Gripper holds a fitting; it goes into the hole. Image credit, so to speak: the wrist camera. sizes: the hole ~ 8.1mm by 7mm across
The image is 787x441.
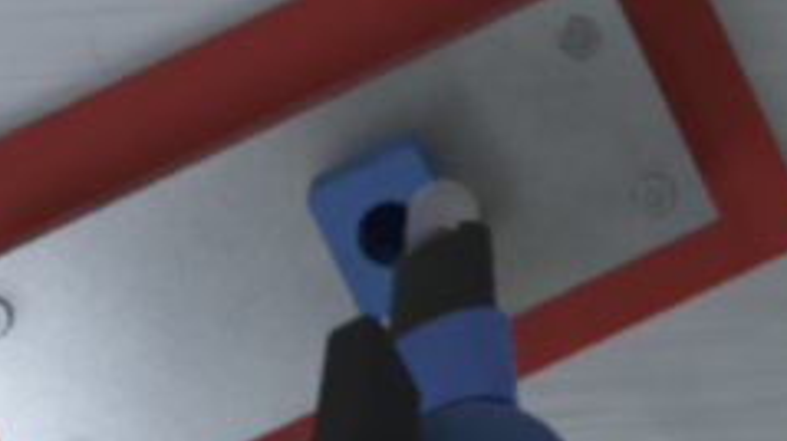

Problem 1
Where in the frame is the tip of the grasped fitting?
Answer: (443, 212)
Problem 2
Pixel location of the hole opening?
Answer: (390, 234)
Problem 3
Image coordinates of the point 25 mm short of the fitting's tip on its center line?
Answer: (441, 295)
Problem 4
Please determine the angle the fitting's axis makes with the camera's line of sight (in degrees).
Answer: 16
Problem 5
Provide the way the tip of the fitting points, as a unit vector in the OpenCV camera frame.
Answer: [-0.01, -0.17, 0.99]
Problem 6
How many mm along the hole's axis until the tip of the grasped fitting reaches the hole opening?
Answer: Hard to tell when looking along the axis: about 0 to 21 mm. A side view would settle it.
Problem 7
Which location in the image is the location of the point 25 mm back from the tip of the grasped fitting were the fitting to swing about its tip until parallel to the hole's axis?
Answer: (447, 260)
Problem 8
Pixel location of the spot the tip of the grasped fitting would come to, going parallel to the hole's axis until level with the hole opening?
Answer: (441, 195)
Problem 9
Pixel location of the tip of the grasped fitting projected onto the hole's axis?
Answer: (389, 254)
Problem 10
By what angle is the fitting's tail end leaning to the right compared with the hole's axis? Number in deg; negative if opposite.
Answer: -1
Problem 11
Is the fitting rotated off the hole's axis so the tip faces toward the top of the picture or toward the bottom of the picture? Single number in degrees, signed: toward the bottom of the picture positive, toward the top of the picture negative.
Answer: -7
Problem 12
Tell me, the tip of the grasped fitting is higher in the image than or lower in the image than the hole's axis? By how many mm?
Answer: 4.1 mm higher
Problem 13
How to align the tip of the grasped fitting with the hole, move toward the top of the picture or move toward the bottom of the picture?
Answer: down
